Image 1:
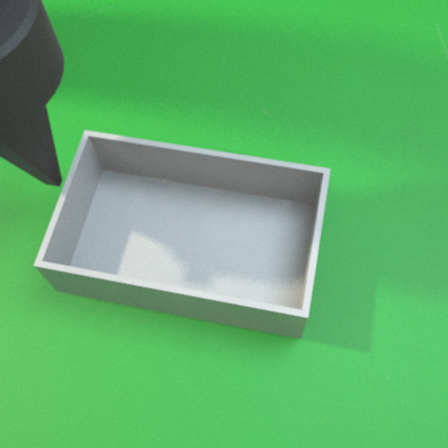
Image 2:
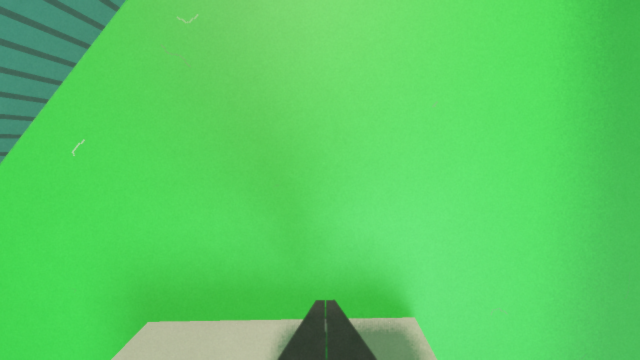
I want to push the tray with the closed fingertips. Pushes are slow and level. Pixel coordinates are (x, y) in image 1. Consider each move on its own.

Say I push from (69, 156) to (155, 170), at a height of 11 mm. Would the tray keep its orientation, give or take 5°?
No

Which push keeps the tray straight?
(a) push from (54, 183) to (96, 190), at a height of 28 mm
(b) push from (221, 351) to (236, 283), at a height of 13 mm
(a)

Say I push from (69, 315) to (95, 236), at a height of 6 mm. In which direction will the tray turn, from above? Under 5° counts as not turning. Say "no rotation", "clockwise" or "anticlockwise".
clockwise
